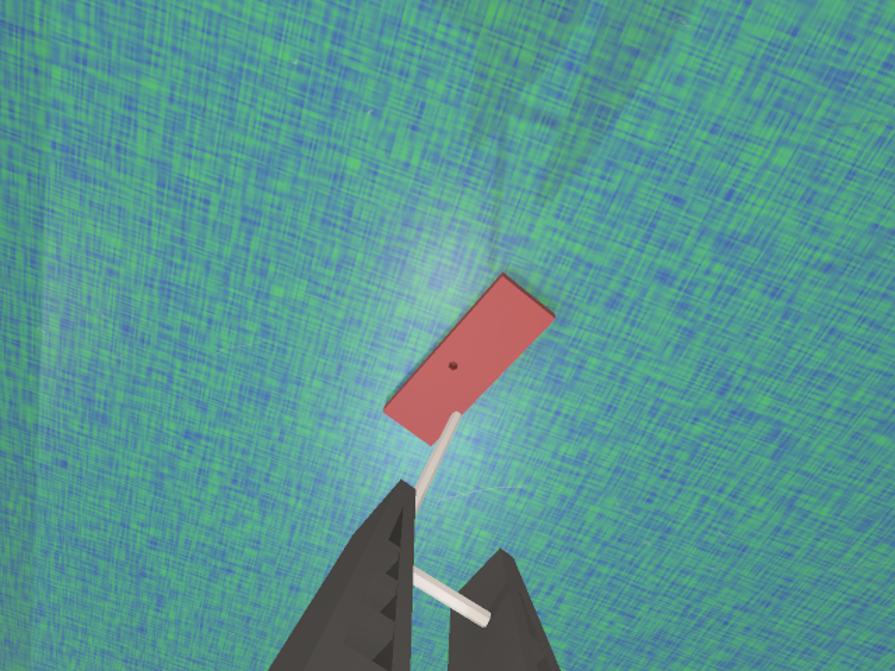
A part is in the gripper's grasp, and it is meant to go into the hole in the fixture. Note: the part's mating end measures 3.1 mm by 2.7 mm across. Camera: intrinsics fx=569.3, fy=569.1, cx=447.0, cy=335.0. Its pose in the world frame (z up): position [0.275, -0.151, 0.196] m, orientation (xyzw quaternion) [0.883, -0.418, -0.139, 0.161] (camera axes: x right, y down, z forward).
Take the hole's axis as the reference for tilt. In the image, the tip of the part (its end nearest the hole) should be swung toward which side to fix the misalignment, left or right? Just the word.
left
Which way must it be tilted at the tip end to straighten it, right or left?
left
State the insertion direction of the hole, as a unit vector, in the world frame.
[0.00, 0.00, -1.00]
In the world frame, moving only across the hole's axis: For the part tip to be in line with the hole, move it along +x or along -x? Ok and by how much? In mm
-x, 7.2 mm
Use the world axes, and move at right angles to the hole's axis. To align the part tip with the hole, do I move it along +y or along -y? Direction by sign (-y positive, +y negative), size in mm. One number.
-1.2
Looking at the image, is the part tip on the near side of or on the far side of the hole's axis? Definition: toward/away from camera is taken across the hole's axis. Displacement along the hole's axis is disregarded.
near side
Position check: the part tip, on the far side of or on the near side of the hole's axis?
near side
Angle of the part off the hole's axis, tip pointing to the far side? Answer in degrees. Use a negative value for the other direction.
4
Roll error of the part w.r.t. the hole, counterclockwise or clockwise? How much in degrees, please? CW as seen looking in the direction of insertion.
Can't tell exactly from this view: somewhere between 28° clockwise and 16° counterclockwise. A closer look or another angle would help.
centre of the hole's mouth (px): (453, 366)
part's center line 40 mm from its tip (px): (421, 487)
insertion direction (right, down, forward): [0.11, -0.40, 0.91]
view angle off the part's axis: 29°
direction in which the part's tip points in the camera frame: [0.23, -0.30, 0.93]
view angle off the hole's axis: 27°
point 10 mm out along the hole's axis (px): (450, 378)
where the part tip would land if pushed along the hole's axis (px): (467, 354)
